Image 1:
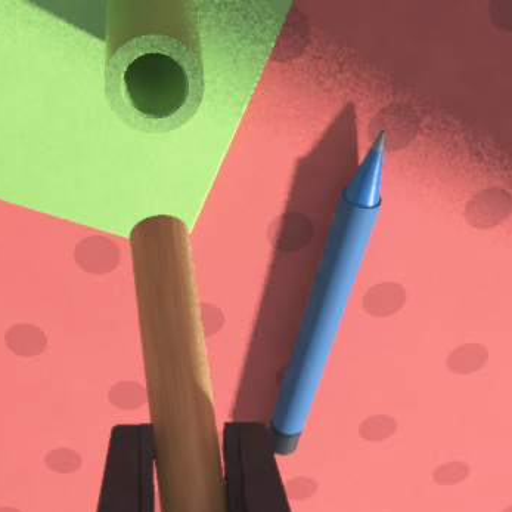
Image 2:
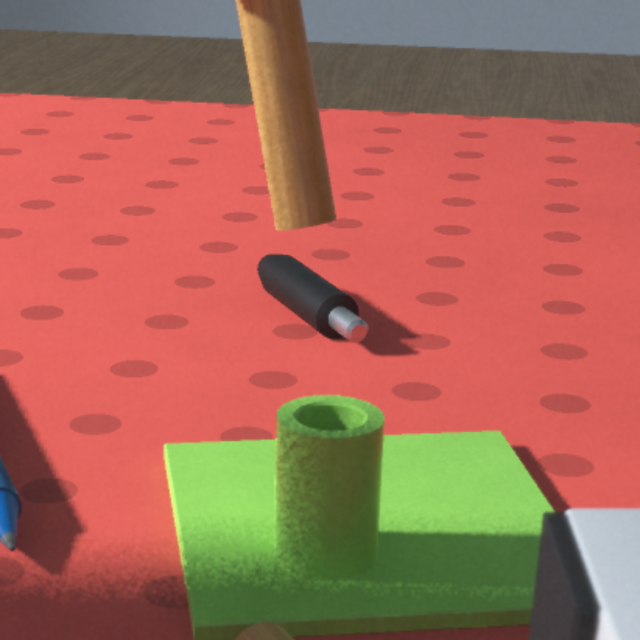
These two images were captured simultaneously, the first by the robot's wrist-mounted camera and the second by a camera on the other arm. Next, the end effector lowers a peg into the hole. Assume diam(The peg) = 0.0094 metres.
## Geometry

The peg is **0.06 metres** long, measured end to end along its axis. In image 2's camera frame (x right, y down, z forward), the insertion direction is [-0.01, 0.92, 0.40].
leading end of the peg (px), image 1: (159, 236)
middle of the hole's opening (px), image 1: (154, 86)
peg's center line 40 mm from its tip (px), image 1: (188, 461)
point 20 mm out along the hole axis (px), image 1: (156, 153)
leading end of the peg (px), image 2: (306, 224)
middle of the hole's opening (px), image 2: (330, 415)
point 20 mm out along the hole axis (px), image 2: (334, 293)
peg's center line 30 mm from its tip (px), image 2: (272, 24)
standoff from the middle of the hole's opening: 28 mm
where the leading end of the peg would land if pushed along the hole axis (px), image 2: (301, 396)
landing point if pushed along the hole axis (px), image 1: (156, 136)
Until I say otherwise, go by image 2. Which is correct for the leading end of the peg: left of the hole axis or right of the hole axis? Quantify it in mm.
left, 5 mm
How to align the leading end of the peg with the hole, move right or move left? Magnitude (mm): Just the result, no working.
right, 5 mm
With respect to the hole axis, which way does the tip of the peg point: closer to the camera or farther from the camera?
closer
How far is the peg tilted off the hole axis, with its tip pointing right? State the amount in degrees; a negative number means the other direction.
+11.3
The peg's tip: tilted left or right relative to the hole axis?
right
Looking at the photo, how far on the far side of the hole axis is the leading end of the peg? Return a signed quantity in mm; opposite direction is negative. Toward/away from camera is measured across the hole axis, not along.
+8
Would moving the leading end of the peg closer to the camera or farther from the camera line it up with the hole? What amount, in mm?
closer, 8 mm
